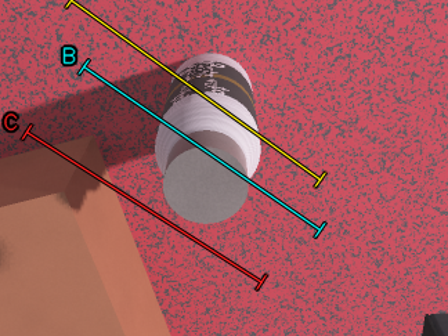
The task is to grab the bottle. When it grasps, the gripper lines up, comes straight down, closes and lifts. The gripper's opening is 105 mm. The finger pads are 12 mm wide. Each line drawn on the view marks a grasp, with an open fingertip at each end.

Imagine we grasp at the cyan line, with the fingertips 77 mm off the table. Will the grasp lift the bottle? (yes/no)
yes
